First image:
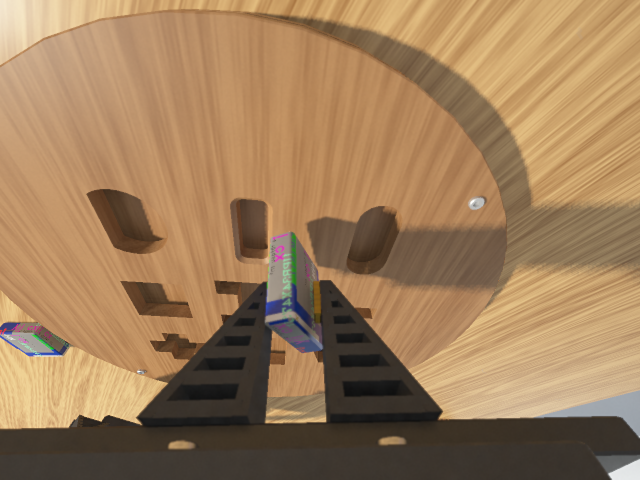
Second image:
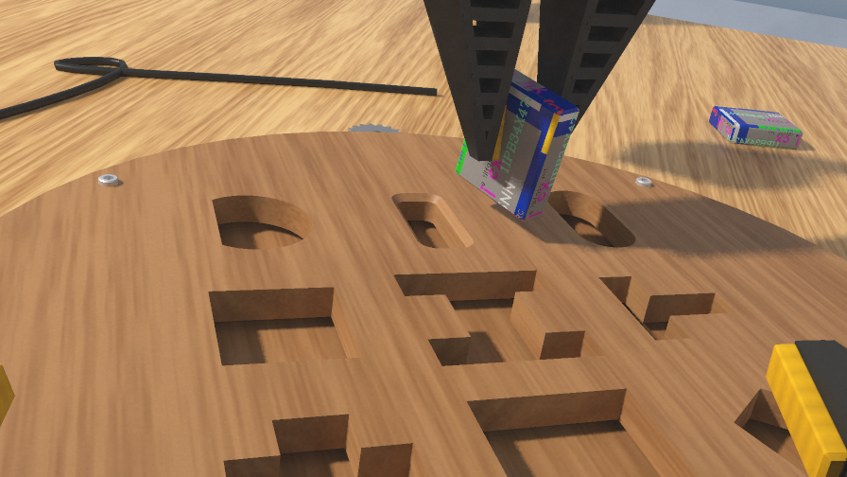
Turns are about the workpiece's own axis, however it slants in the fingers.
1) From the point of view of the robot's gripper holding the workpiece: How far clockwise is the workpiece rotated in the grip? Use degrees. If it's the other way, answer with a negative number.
-20
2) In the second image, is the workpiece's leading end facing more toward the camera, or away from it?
Away
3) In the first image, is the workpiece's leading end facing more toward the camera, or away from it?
Away
